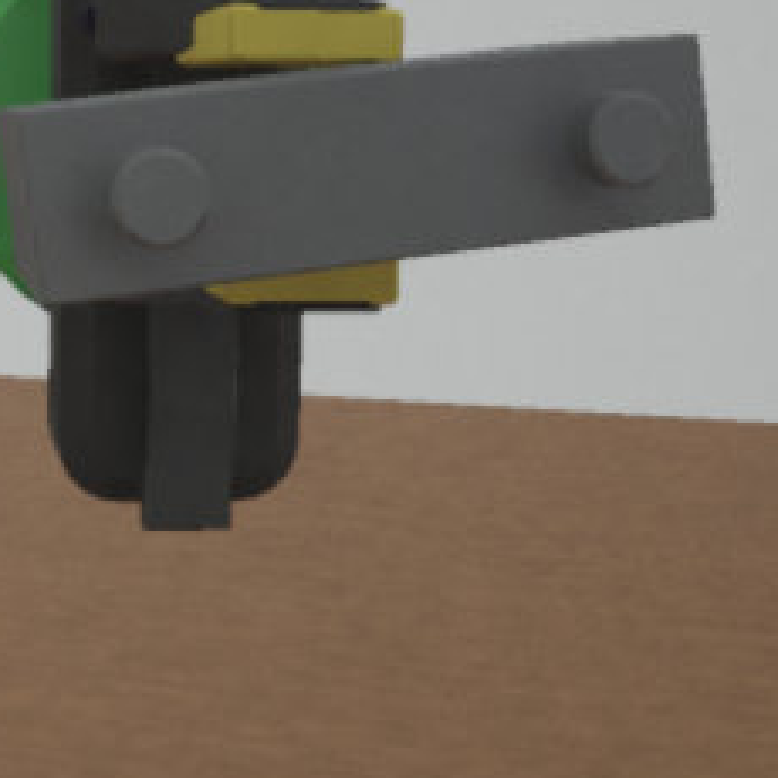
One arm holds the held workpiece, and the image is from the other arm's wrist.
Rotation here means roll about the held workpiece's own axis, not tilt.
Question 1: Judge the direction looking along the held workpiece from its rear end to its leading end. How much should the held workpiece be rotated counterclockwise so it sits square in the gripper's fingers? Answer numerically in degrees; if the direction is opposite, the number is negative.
8
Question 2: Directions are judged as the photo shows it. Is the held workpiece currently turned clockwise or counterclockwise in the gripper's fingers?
counterclockwise
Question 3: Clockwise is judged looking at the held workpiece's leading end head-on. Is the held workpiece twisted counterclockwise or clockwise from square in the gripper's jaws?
counterclockwise
